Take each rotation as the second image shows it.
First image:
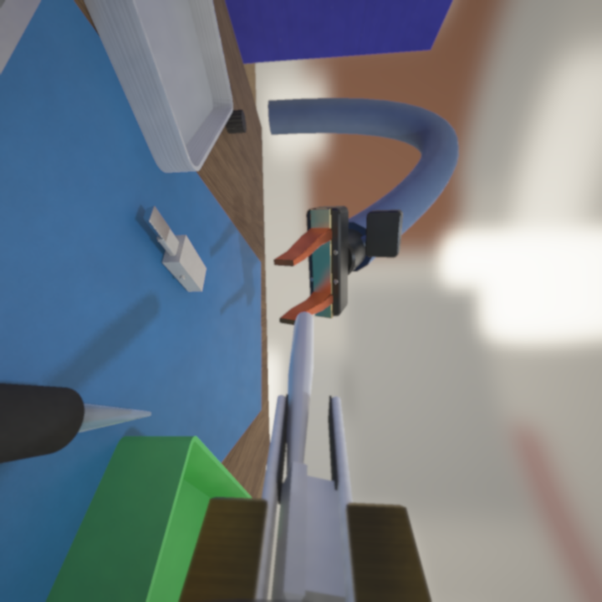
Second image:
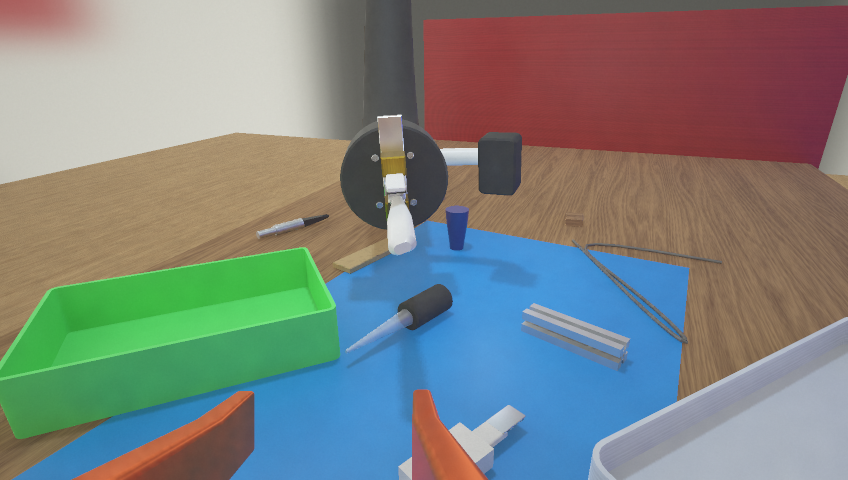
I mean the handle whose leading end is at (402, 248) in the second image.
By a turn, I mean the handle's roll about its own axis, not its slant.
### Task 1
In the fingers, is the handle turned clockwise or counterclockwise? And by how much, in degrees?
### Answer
counterclockwise, 16°
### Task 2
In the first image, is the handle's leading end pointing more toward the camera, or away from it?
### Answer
away
